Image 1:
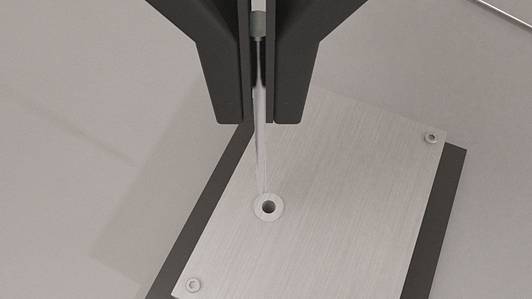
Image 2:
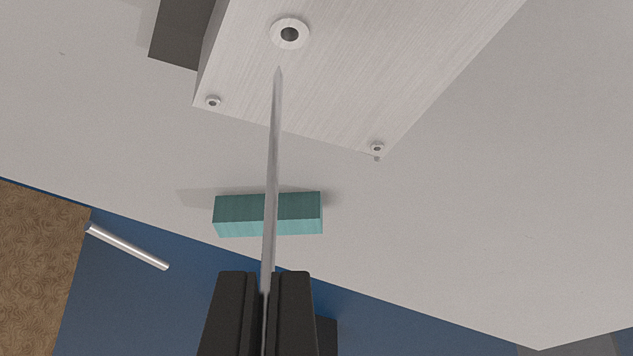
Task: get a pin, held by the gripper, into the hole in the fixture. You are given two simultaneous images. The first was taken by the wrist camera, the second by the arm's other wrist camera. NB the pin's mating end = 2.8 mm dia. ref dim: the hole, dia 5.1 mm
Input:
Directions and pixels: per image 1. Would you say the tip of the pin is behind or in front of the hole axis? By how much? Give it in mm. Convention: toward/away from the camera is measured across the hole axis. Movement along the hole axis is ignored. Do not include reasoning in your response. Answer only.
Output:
0.1 mm in front
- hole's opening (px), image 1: (268, 206)
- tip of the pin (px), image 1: (261, 194)
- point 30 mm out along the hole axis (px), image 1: (269, 172)
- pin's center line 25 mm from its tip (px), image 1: (260, 162)
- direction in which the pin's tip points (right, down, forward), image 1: [0.00, 0.46, 0.89]
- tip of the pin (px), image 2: (278, 65)
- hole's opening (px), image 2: (289, 34)
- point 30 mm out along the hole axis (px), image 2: (286, 119)
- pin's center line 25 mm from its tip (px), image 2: (274, 142)
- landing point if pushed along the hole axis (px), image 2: (280, 34)
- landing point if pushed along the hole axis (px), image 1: (261, 207)
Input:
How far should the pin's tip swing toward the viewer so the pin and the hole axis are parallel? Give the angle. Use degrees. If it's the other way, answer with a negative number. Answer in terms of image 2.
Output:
0
